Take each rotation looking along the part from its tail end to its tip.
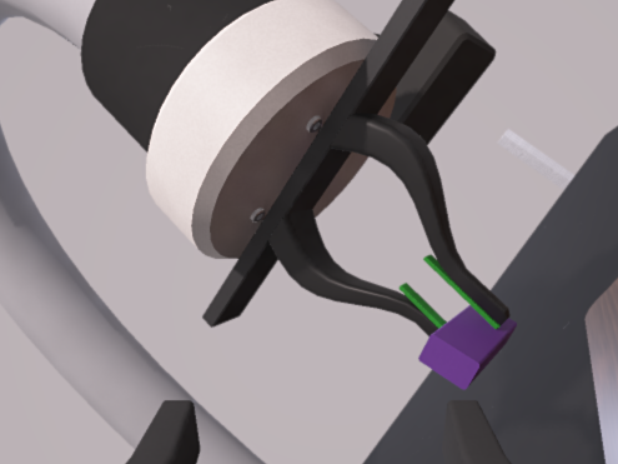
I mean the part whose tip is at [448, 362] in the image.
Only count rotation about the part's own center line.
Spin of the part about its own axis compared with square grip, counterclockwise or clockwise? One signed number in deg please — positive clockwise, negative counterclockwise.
14
